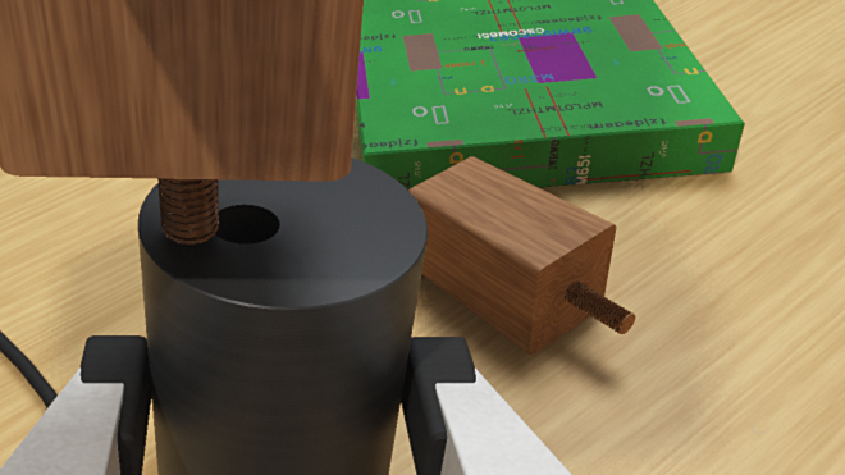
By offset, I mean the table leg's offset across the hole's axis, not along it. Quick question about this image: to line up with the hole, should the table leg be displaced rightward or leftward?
It should be displaced rightward.
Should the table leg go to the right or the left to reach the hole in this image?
The right
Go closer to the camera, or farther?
Farther.
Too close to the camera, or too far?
Too close.
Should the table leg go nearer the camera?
No
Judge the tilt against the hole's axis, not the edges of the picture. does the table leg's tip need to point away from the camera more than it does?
no
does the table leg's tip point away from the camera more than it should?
yes
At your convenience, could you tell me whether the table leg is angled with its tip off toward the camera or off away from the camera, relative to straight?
Away
